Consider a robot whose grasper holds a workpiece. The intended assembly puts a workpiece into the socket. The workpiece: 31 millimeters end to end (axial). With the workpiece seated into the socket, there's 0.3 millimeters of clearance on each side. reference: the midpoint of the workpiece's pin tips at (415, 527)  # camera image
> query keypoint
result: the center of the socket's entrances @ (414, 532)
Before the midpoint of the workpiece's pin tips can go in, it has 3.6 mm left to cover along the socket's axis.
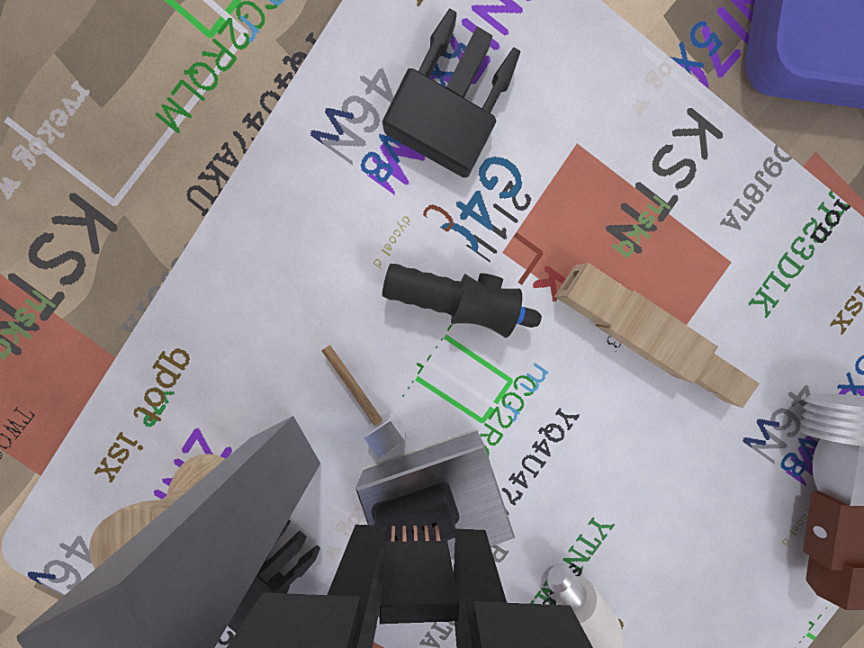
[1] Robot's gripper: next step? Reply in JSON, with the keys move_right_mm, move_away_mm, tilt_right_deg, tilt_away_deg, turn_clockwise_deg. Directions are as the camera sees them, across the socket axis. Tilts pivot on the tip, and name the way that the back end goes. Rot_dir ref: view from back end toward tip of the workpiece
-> {"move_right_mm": -0.1, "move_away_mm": 4.0, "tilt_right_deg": -4, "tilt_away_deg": -2, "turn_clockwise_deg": -21}
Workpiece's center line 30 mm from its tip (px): (419, 612)
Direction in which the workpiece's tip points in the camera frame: [-0.09, -0.04, 1.00]
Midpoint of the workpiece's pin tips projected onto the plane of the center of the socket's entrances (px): (415, 520)
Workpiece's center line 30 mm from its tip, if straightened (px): (410, 608)
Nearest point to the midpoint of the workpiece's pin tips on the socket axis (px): (414, 539)
